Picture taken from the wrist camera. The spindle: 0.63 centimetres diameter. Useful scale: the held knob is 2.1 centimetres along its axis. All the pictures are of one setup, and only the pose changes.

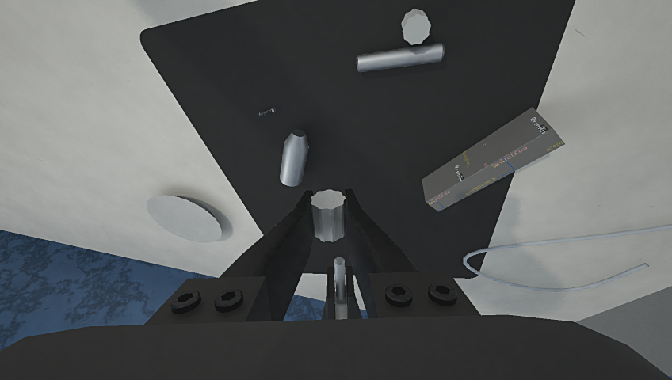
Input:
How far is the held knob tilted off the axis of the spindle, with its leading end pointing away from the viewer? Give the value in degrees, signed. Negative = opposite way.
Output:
0
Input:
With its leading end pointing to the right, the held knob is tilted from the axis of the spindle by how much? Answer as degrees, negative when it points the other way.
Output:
0
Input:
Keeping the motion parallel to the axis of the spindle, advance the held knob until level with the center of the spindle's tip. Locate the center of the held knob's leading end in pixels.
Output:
(331, 259)

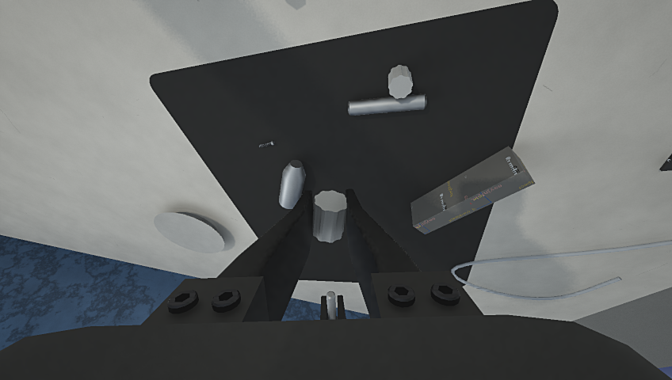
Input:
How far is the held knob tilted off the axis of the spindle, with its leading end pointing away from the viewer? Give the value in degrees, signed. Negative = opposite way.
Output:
2
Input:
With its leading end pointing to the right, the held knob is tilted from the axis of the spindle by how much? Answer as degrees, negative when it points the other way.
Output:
-9
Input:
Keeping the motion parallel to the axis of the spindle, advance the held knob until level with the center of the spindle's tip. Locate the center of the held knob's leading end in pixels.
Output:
(331, 295)

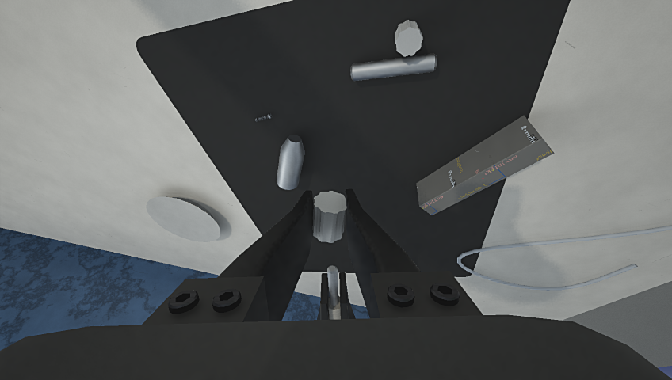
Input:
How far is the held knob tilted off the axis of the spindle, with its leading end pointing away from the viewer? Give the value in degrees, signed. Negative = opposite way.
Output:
4
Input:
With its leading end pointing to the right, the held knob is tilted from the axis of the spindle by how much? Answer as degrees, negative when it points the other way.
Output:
-7
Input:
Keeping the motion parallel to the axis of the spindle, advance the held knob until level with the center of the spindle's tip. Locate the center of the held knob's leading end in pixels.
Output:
(330, 267)

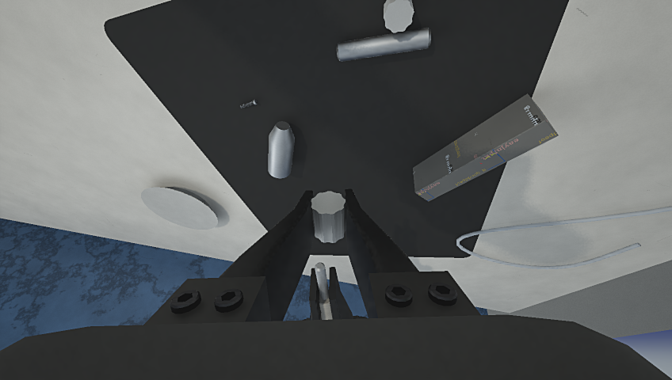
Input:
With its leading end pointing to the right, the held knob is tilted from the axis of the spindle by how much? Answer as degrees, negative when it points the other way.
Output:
-2
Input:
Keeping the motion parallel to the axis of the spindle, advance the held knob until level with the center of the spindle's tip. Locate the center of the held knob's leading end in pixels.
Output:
(333, 258)

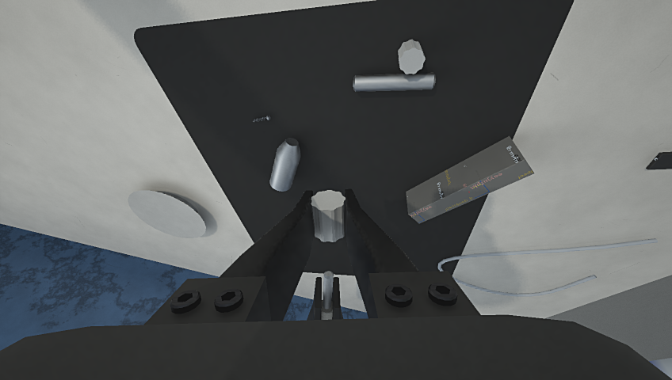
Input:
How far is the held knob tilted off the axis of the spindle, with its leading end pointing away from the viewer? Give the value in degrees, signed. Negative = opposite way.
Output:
0
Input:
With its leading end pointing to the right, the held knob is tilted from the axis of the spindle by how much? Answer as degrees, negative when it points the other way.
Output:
5
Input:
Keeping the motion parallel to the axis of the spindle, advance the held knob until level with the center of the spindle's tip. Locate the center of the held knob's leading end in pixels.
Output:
(327, 276)

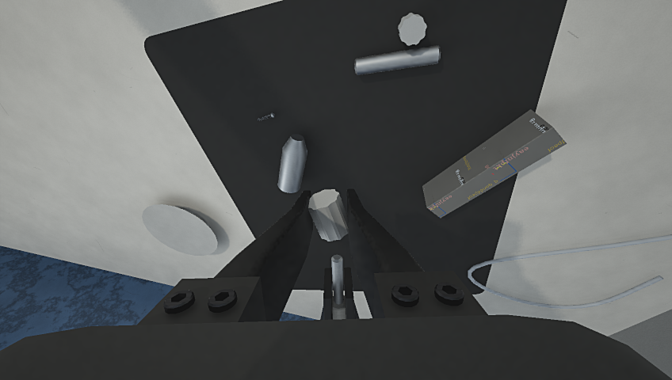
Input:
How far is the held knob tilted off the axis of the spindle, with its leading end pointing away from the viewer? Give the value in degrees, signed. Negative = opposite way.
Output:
2
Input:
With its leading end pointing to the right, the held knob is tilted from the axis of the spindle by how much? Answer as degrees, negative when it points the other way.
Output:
17
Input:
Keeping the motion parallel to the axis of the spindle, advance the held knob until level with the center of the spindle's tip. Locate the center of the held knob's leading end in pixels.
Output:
(336, 252)

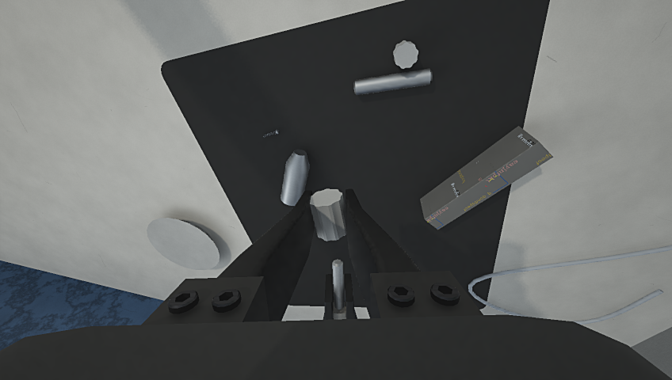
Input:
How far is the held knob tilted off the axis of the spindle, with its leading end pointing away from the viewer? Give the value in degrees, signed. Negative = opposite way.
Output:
5
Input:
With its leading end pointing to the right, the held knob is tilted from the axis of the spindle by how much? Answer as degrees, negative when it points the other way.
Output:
8
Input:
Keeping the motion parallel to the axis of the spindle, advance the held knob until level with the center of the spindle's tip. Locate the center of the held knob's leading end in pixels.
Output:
(334, 264)
